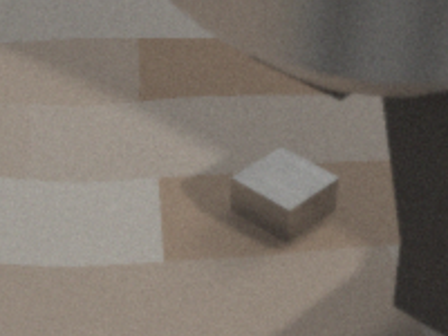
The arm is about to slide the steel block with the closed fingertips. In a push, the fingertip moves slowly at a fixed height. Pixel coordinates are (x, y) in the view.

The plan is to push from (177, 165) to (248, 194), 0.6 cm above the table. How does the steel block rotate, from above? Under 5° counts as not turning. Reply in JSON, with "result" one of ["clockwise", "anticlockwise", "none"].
{"result": "anticlockwise"}
